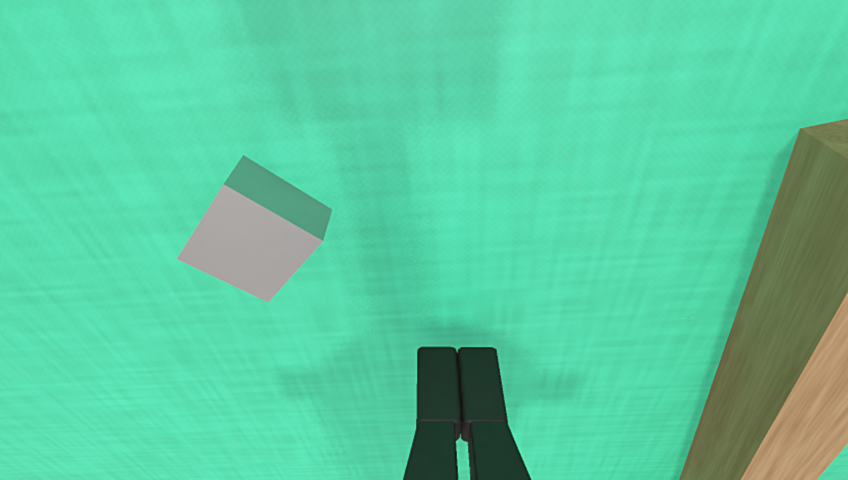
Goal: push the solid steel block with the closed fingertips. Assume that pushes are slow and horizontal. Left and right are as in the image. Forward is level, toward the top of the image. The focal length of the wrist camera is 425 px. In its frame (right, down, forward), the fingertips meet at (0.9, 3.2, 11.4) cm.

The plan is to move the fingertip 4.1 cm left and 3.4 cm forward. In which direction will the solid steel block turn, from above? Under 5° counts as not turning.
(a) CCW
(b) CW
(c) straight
b
